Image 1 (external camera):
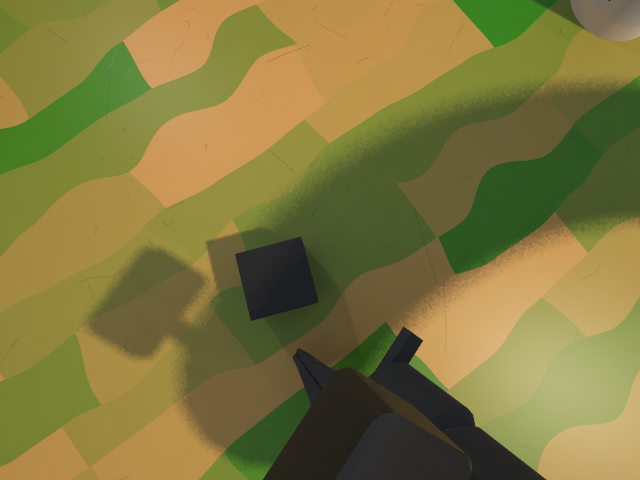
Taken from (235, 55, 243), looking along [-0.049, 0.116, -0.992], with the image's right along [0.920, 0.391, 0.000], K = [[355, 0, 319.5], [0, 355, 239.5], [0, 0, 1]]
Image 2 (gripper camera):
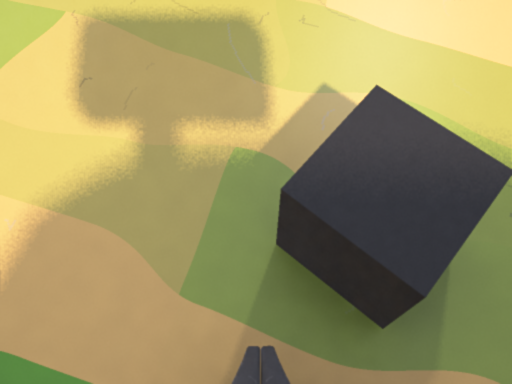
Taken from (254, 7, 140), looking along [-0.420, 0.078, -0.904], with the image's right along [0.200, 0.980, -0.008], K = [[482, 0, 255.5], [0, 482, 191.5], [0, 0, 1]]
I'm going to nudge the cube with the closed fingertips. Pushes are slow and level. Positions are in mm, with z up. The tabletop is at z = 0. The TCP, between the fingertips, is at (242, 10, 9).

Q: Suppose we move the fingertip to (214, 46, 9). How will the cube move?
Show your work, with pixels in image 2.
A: The push goes from (260, 365) to (363, 238).
In image 2, it goes mostly up.
The center of mass is at (379, 212). Projected to the push's height, it's at (371, 226).
The push's line passes through the center of mass.
Pushing up, through the center of mass, slides it with almost no turn.
Answer: It slides along with almost no turn.

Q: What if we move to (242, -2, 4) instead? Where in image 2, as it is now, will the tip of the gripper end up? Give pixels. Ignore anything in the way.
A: (216, 376)

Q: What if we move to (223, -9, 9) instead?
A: (176, 309)

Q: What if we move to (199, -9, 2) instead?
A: (173, 236)
